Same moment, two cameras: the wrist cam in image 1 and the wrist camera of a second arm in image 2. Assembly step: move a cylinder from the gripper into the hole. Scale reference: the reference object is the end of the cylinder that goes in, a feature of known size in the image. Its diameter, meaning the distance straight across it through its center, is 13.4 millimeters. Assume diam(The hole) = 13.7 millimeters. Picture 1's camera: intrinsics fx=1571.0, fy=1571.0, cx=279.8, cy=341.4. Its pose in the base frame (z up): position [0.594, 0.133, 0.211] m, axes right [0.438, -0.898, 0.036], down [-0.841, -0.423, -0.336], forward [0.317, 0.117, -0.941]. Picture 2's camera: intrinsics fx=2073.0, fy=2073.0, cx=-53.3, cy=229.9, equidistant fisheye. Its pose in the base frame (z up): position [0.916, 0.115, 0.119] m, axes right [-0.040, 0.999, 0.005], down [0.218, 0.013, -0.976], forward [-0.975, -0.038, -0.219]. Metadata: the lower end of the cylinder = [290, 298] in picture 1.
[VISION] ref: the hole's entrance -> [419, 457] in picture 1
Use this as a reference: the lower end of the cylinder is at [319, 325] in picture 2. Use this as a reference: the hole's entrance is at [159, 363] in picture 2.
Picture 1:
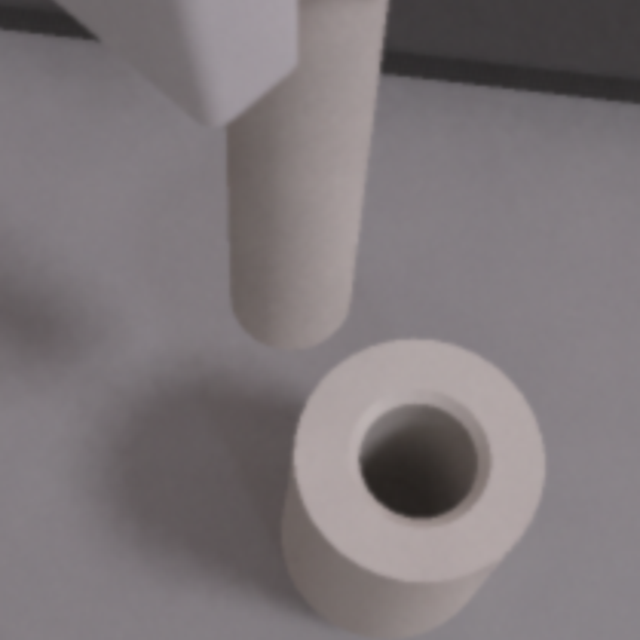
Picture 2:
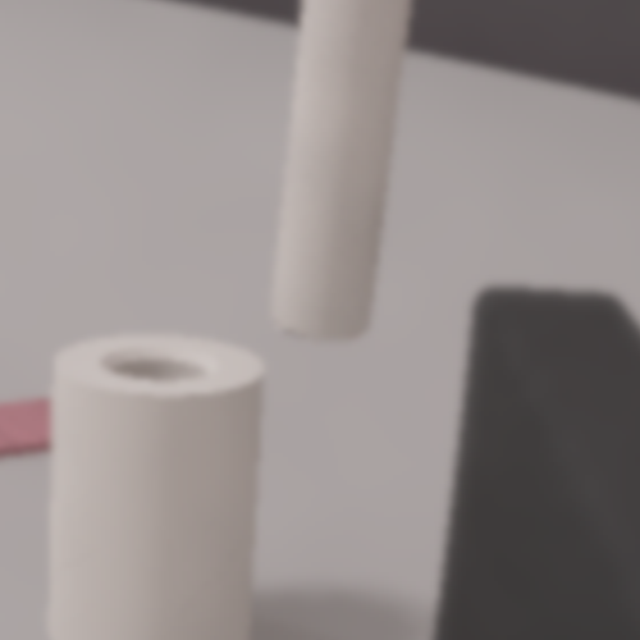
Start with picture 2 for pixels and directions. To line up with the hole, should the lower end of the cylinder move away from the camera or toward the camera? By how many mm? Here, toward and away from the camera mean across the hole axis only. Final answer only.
away, 6 mm
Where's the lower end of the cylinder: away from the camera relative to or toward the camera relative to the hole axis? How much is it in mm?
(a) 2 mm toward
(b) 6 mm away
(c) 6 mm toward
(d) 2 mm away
c
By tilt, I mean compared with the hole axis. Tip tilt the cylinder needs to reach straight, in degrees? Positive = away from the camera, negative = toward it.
-4°
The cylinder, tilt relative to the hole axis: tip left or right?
left
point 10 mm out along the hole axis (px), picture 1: [430, 432]
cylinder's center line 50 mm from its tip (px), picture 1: [303, 27]
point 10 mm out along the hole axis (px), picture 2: [161, 292]
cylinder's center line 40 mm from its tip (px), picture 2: [354, 28]
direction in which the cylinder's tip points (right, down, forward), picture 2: [-0.06, 0.95, 0.30]
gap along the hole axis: 8 mm
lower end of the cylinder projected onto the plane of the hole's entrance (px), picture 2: [316, 381]
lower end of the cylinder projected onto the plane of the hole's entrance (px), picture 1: [287, 322]
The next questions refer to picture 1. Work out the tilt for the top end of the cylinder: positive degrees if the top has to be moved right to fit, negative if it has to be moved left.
+2°
